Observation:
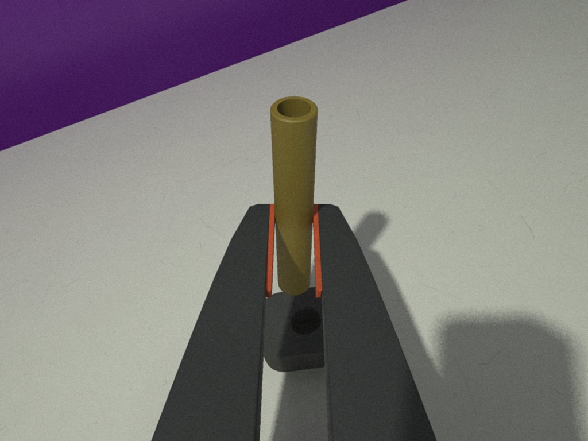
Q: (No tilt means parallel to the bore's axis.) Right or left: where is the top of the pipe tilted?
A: right
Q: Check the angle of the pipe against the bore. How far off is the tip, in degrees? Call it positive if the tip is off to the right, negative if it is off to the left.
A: -9°
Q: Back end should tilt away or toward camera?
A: away
